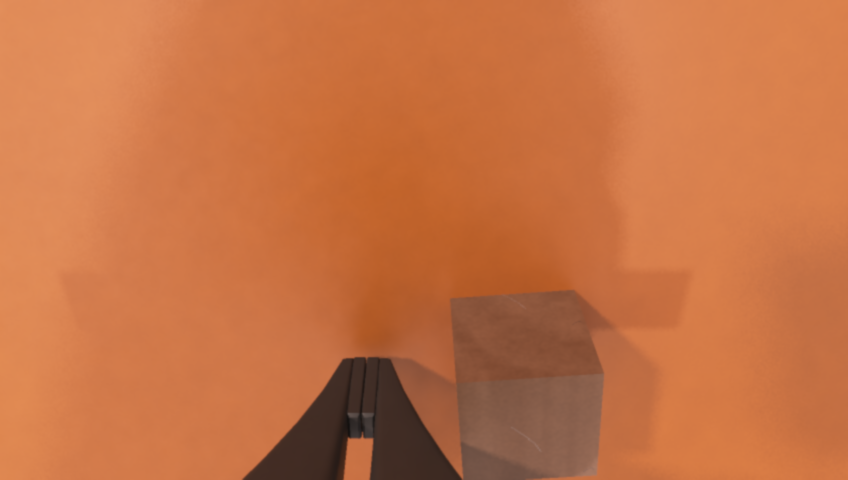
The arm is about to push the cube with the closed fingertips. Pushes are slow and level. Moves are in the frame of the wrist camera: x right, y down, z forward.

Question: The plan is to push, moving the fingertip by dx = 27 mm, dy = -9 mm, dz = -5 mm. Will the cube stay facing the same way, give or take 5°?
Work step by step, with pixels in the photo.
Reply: The push goes from (367, 367) to (506, 326).
In the photo, it goes mostly right.
The center of mass is at (520, 383). Projected to the push's height, it's at (515, 355).
The push's line passes above the center of mass.
Pushing right, above the center of mass, turns it clockwise.
Answer: No

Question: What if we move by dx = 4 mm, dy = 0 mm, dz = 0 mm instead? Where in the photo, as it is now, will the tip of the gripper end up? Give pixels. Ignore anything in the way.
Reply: (387, 367)
